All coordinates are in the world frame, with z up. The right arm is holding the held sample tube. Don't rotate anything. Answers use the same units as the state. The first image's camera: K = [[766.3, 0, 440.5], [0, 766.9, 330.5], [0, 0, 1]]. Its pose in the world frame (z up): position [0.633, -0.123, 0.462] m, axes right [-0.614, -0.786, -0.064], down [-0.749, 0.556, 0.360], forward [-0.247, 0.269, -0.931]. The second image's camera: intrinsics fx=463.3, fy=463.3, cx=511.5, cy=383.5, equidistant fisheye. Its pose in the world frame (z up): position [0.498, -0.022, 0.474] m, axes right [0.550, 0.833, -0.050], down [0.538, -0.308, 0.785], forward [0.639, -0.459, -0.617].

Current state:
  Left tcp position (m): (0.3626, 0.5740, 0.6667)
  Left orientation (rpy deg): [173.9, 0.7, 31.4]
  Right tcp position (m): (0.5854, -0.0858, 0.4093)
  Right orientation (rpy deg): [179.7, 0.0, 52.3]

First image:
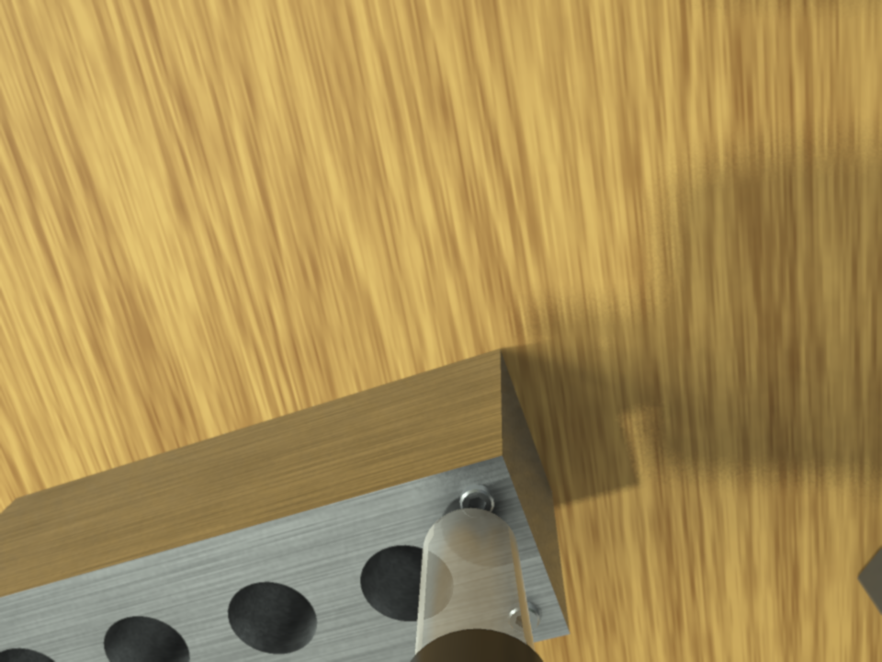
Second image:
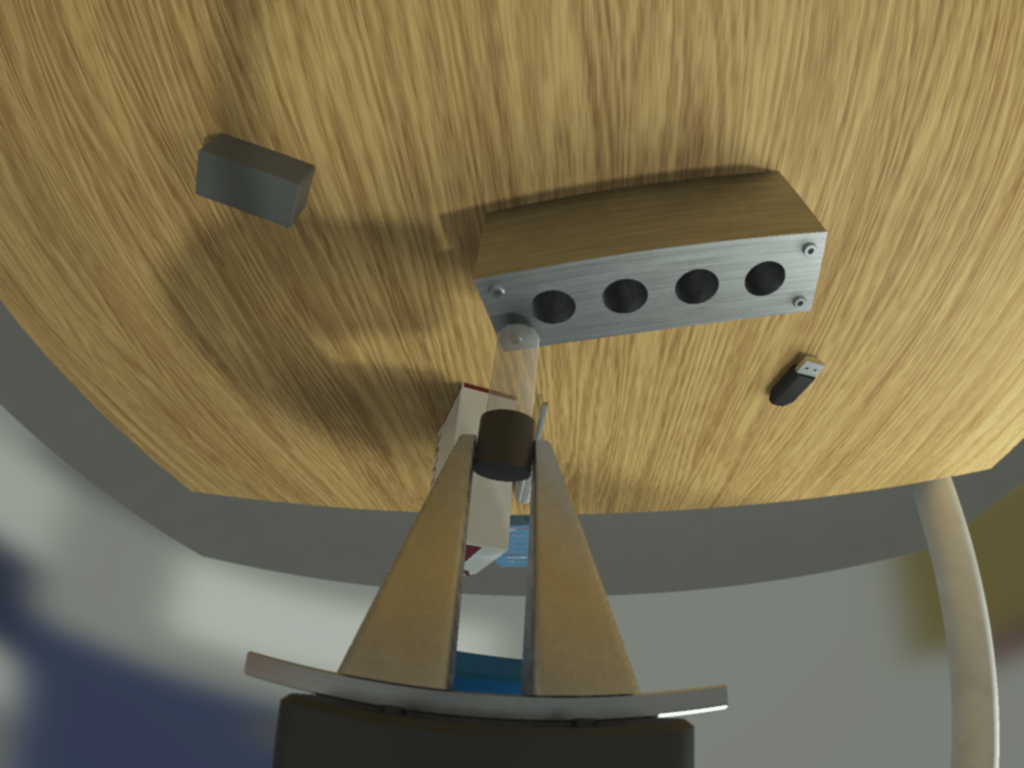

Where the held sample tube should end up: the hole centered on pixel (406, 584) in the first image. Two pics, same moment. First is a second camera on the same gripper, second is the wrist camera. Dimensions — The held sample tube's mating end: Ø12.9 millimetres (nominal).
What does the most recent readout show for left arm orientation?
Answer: [173.9, 0.7, 31.4]
